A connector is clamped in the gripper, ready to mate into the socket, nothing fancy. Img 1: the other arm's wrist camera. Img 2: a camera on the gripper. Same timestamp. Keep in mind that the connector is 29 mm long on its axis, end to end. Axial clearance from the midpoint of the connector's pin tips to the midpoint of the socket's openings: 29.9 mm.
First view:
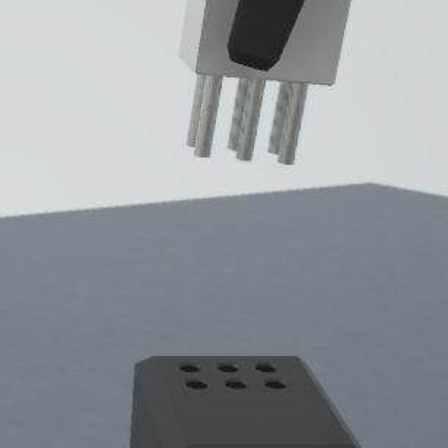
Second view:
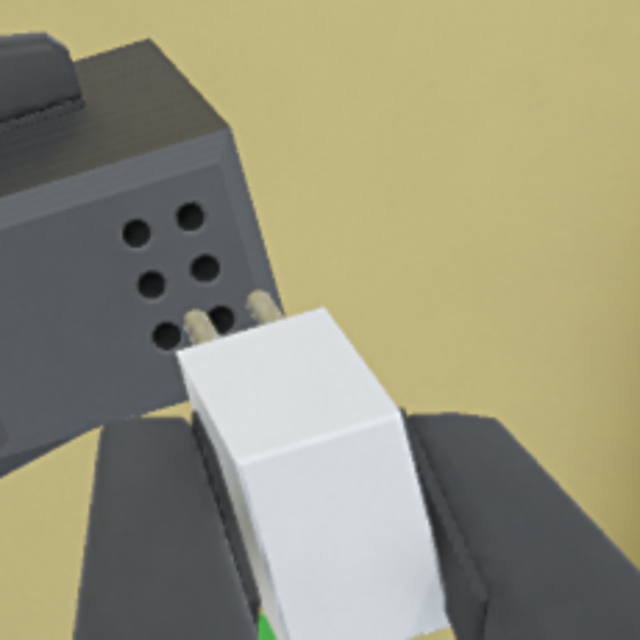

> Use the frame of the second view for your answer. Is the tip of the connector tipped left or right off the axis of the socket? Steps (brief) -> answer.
Tip at (243, 370)
20 mm back along its center line: (312, 486)
If it were straight, that would be at (304, 466)
The difference has a component of 9.5 px right
At about 14.35 px/mm, that's 9.5 / 14.35 = 0.7 mm
Its rear end leans asin(0.7 / 20) = 2° that way, so its tip points left
Final answer: Left

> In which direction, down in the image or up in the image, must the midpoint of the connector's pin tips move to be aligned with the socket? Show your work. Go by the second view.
Tip at (243, 370), socket at (179, 278)
Gap along the axis ≈ 29.9 mm
Pushed straight in, it lands at (173, 261)
Its miss has a component of 17.0 px up in the image
Scale that way ≈ 10.63 px/mm
Offset = 17.0 / 10.63 = 1.6 mm
Final answer: Down

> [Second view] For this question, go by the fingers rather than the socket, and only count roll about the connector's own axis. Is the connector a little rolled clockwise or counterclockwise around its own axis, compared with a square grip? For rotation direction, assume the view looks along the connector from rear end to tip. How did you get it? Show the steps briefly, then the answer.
Across its tip, its midline runs from (203, 382) to (282, 358)
Square in the fingers, that would run from (202, 371) to (284, 369)
So it's rolled about 16° counterclockwise
Final answer: Counterclockwise

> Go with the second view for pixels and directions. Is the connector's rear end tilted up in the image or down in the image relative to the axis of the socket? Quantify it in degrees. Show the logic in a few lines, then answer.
Tip at (243, 370)
20 mm back along its center line: (312, 486)
If it were straight, that would be at (304, 466)
The difference has a component of 21.3 px down in the image
At about 13.68 px/mm, that's 21.3 / 13.68 = 1.6 mm
Its rear end leans asin(1.6 / 20) = 5° that way, so its tip points up in the image
Final answer: 5° down
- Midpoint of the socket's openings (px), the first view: (231, 375)
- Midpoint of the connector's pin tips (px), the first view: (239, 154)
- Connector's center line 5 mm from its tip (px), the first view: (246, 113)
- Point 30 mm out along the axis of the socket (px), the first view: (252, 152)
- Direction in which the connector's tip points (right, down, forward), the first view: [-0.08, 0.93, 0.37]
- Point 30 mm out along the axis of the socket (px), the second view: (250, 390)
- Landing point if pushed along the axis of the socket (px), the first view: (219, 375)
